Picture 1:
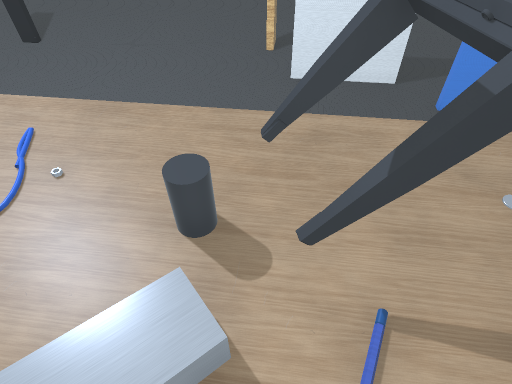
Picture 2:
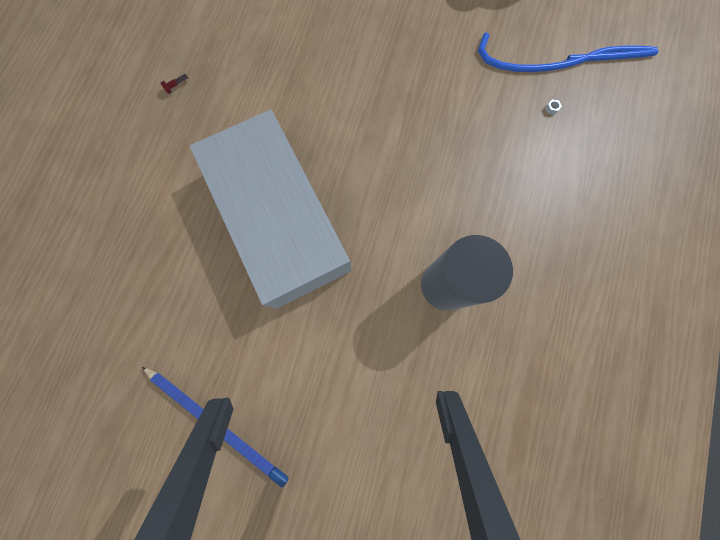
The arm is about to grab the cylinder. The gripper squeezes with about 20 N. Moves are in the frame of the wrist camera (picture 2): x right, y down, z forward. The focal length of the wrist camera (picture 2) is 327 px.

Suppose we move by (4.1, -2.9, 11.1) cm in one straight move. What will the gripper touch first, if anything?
The cylinder
